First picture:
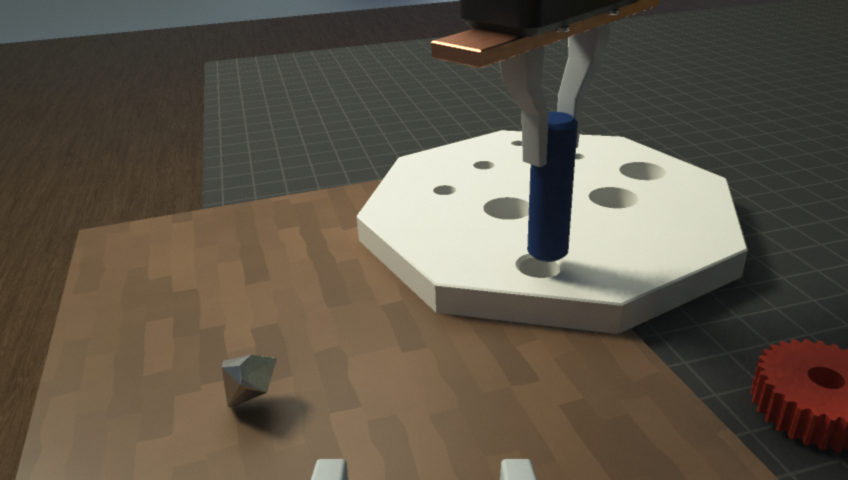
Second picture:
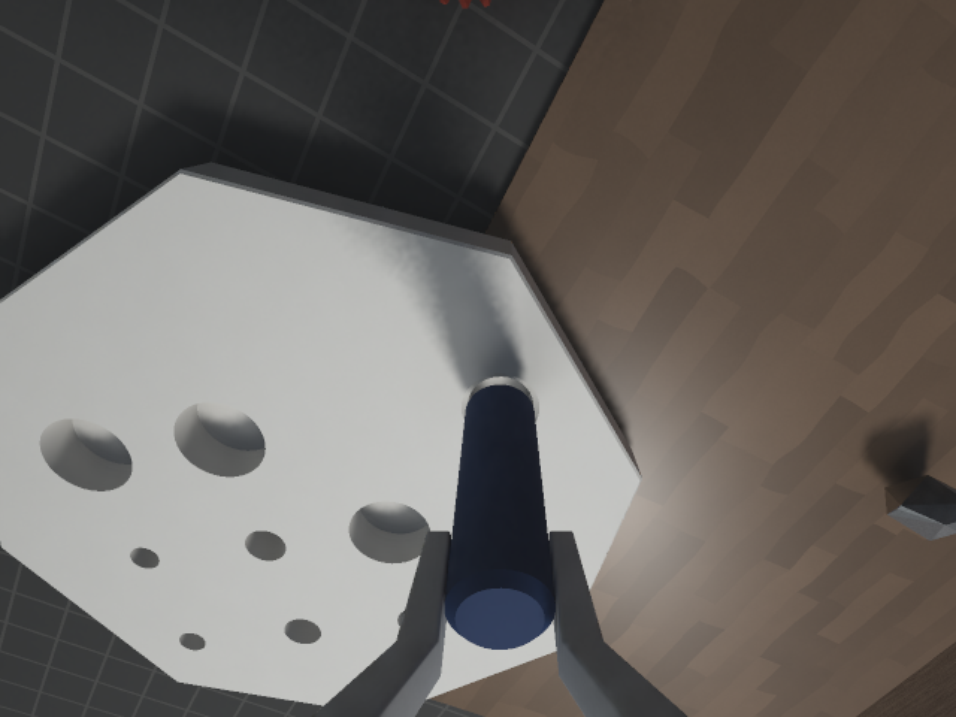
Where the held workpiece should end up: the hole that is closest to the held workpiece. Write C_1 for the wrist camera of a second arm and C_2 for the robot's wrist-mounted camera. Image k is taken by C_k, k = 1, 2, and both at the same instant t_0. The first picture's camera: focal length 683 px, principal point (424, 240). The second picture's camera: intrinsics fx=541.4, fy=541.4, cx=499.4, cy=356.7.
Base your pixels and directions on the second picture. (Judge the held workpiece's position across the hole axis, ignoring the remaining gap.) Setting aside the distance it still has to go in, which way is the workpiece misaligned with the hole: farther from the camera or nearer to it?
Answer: Nearer
